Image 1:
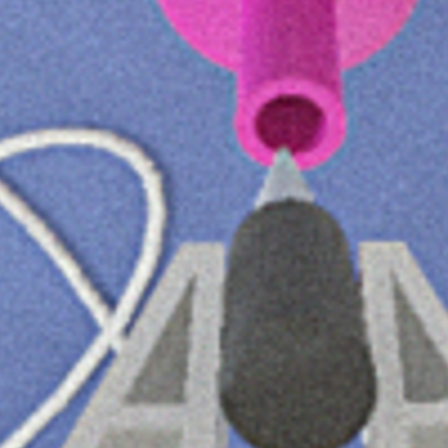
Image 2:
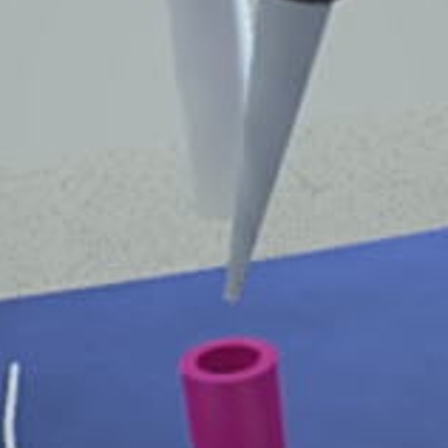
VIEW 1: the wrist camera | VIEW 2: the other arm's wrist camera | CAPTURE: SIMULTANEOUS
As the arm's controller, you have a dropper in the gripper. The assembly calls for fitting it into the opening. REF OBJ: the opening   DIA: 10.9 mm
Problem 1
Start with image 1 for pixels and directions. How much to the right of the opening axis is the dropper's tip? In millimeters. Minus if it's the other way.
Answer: -1.1
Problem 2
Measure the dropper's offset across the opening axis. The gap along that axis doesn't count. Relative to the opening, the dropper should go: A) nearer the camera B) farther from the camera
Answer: B
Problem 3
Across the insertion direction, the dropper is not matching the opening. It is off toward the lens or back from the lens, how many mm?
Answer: Toward the lens, 1.2 mm.
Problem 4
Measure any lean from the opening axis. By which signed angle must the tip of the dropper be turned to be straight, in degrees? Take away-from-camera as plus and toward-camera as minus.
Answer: -20.6°
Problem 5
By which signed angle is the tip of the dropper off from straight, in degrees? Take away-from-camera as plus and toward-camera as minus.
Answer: +20.6°
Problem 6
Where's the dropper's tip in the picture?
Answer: (283, 157)
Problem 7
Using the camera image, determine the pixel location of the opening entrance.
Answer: (290, 125)
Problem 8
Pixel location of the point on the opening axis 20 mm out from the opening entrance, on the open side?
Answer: (291, 200)
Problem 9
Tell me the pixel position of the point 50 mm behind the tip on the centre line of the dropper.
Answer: (289, 249)
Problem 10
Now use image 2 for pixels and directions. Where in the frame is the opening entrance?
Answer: (228, 359)
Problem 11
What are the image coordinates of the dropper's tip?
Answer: (230, 297)
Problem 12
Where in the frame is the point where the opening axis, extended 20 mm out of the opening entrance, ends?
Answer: (214, 244)
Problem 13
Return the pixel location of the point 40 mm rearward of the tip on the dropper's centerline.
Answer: (280, 65)
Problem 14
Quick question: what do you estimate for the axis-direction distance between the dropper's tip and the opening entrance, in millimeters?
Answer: 10.7 mm
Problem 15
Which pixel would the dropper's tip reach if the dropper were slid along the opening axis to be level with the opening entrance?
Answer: (237, 357)
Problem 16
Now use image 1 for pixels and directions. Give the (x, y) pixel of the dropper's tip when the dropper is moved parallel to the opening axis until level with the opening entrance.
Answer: (282, 118)
